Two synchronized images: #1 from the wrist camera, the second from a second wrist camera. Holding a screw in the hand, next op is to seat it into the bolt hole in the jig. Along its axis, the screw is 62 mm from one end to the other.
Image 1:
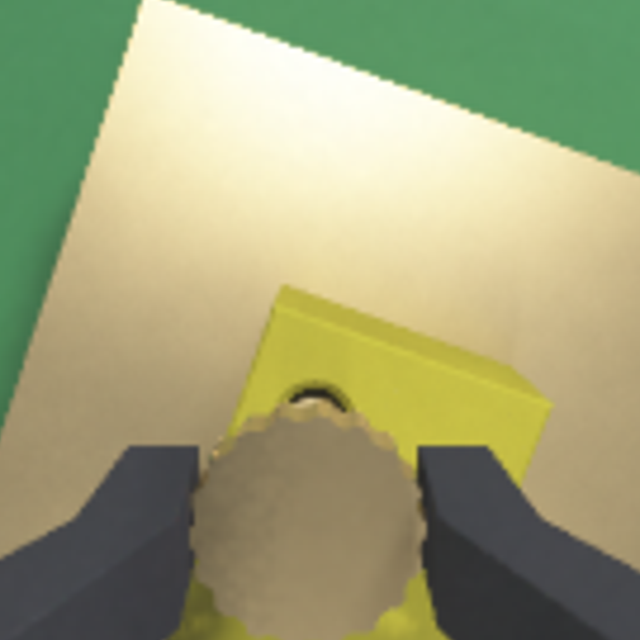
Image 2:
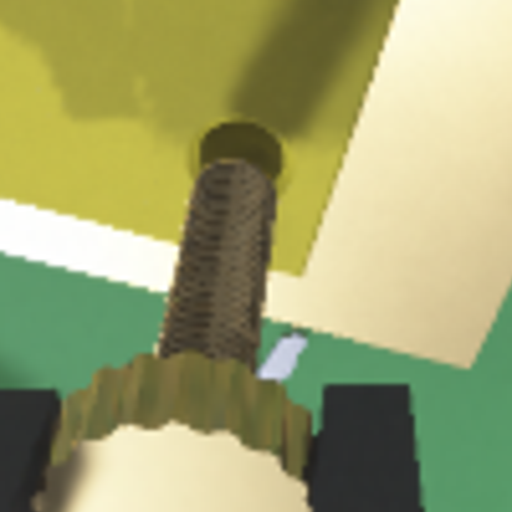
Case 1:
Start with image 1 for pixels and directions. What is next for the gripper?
It's lined up and straight, so push it straight in.
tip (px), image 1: x=313, y=431
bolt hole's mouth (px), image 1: x=314, y=423
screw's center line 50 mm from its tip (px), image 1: x=308, y=507
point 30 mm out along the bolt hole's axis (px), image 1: x=312, y=459
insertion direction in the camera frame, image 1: [0.01, -0.15, 0.99]
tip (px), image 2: x=235, y=193
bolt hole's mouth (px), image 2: x=240, y=163
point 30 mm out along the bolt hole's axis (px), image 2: x=218, y=291
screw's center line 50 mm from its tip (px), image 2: x=192, y=445
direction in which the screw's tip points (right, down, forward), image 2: [-0.04, -0.64, 0.76]
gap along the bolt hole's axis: 0.78 cm
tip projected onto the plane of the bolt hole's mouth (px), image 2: x=240, y=163
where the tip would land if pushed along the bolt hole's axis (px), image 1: x=314, y=423
